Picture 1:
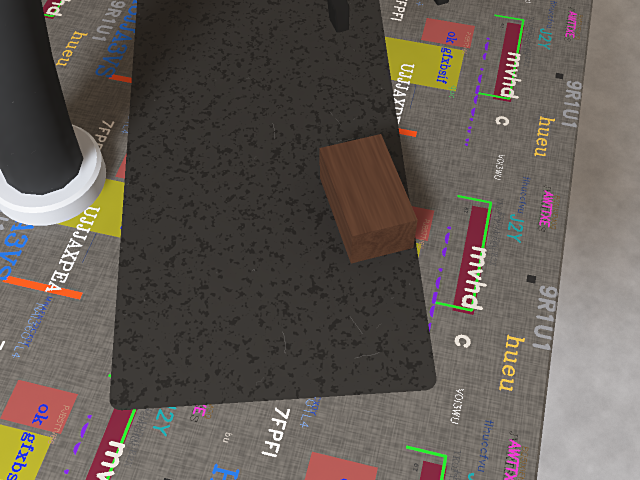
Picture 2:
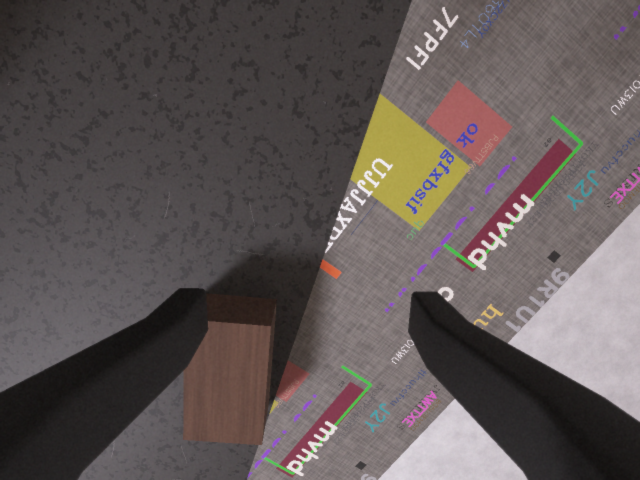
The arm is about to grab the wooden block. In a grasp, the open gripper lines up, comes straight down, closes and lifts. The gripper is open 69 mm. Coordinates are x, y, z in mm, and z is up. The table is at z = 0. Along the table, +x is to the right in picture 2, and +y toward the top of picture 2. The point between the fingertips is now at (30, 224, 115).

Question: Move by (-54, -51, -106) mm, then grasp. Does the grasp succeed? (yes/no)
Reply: yes

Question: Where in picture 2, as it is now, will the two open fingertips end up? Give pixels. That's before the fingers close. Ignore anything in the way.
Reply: (175, 311) and (281, 312)
